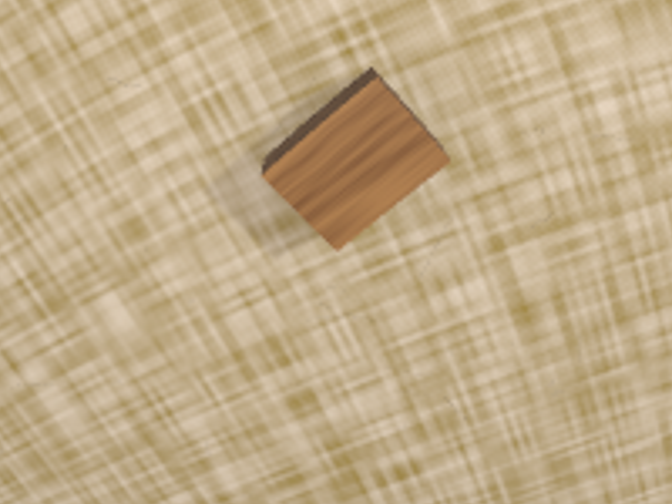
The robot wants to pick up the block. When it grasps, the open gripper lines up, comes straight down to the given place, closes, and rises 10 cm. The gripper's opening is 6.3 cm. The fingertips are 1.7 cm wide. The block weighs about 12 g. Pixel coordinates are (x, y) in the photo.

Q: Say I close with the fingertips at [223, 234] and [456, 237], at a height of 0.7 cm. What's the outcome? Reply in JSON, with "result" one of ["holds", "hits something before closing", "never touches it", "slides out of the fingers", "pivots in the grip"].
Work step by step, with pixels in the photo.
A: Way in: clear.
The fingers overlap it by 1.2 cm from their tips.
They meet a corner or a slope.
That's too steep for friction to hold.
Answer: {"result": "slides out of the fingers"}
